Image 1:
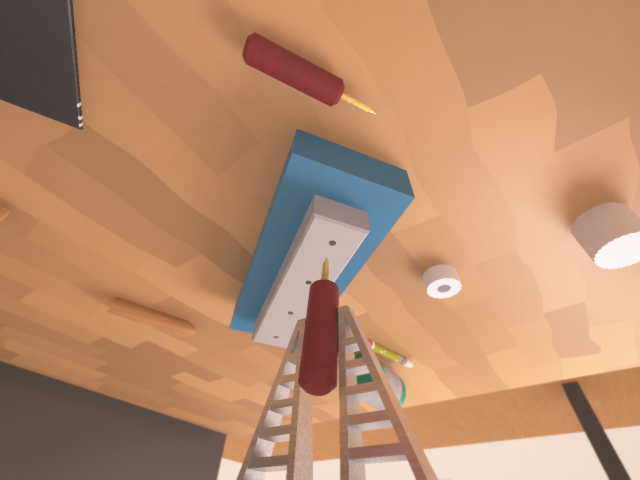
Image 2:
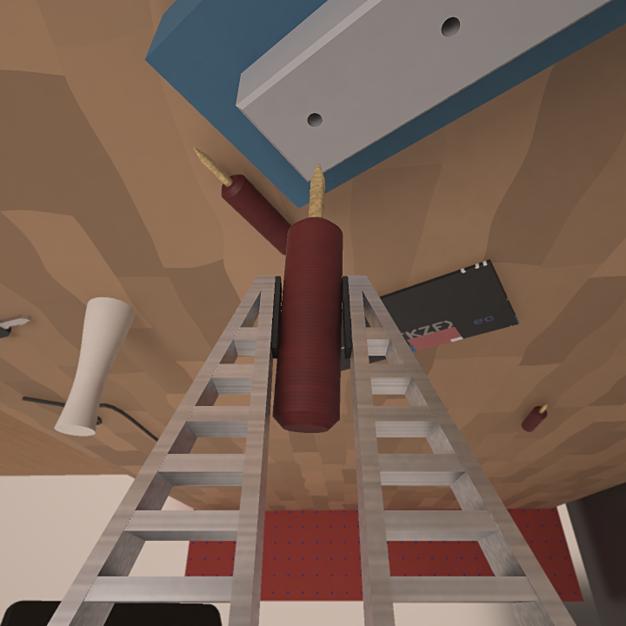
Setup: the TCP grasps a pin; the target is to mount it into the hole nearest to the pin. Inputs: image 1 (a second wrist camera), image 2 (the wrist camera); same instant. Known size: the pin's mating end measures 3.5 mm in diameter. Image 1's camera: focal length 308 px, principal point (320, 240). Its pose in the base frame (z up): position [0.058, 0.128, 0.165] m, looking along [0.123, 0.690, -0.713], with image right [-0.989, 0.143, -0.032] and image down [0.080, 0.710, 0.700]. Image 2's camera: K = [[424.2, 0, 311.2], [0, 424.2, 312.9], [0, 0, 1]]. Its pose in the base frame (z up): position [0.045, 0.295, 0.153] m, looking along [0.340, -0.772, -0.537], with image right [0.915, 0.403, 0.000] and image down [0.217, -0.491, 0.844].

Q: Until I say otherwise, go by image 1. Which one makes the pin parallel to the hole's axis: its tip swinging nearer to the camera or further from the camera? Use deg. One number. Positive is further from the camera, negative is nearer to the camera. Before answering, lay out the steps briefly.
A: Tip at (326, 257)
50 mm back along its center line: (319, 352)
If it were straight, that would be at (324, 362)
The difference has a component of 8.8 px nearer to the camera
At about 1.29 px/mm, that's 8.8 / 1.29 = 6.8 mm
Its rear end leans asin(6.8 / 50) = 8° that way, so its tip points further from the camera
So: -8
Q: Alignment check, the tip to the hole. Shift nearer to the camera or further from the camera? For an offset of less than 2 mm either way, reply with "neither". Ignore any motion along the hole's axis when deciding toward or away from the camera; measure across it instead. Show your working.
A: Image 1: tip at (326, 257), hole at (332, 243)
Image 2: tip at (318, 164), hole at (314, 120)
Let g be the gap along the axis, d the offset away from image 1's camera, and s the offset to the right in image 1
s ≈ -2.6 mm
In image 1 it looks 6.9 mm out along the axis: 0.71 g + 0.71 d + 0.01 s = 6.9
In image 2 it looks 9.7 mm out along the axis: 0.55 g - 0.71 d - 0.44 s = 9.7
Solving: g = 12.3 mm, d = -2.5 mm
So: Further
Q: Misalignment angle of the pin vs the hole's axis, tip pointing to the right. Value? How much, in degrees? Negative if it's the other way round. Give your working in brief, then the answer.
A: Tip at (326, 257)
50 mm back along its center line: (319, 352)
If it were straight, that would be at (324, 362)
The difference has a component of 4.4 px to the left
At about 2.88 px/mm, that's 4.4 / 2.88 = 1.5 mm
Its rear end leans asin(1.5 / 50) = 2° that way, so its tip points to the right
So: 2
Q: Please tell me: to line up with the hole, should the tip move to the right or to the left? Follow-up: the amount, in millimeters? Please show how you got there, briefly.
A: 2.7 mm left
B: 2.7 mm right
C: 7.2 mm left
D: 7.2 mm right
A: Tip at (326, 257), hole at (332, 243)
Gap along the axis ≈ 12.3 mm
Pushed straight in, it lands at (327, 239)
Its miss has a component of 5.3 px to the left
Scale that way ≈ 1.99 px/mm
Offset = 5.3 / 1.99 = 2.7 mm
So: B
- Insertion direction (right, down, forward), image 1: [0.03, -0.70, 0.71]
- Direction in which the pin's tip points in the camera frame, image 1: [0.06, -0.59, 0.80]
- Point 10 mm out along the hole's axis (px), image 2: (314, 145)
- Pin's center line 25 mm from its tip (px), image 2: (314, 251)
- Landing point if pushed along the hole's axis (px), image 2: (318, 132)
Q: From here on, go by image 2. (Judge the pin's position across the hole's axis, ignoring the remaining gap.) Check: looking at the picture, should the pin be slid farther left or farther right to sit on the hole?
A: Farther left
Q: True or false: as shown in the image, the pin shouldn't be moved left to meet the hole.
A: False
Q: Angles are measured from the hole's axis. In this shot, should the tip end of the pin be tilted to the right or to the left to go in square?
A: It should be tilted to the left.
